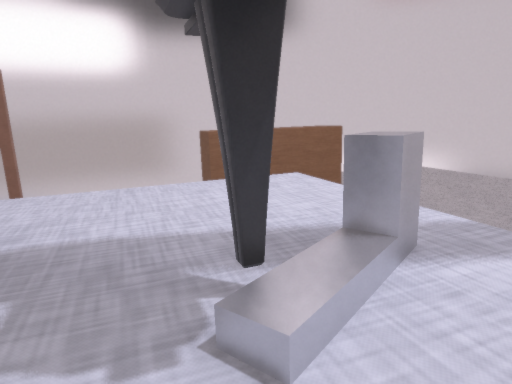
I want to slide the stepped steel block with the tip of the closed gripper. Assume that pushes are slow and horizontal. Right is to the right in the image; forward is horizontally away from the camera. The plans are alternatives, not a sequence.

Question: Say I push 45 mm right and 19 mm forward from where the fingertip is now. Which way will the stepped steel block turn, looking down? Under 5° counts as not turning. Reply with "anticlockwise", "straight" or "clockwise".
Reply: anticlockwise

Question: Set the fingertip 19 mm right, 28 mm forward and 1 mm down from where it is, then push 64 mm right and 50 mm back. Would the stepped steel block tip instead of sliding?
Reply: No.

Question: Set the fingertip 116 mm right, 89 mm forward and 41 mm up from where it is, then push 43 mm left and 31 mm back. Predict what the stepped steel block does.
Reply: It slides, and turns counterclockwise by about 5° (seen from above).

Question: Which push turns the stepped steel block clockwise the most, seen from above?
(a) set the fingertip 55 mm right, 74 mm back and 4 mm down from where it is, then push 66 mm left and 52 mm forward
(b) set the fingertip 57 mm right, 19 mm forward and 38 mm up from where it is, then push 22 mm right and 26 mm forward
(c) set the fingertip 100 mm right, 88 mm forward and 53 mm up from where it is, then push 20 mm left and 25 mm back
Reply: (a)

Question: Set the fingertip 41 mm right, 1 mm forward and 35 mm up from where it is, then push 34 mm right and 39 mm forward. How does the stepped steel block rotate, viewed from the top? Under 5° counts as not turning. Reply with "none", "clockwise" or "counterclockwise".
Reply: none

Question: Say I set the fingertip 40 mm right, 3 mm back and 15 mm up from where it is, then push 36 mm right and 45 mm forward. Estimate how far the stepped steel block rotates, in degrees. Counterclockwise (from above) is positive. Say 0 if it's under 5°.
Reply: 0

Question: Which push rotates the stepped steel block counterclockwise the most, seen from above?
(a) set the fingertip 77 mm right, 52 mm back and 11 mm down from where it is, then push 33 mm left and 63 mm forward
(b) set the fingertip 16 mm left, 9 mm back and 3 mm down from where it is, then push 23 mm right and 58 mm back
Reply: (b)

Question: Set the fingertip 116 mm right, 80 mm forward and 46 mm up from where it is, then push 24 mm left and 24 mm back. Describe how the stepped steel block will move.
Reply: It slides along with almost no turn.

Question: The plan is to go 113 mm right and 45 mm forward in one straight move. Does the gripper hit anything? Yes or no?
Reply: Yes
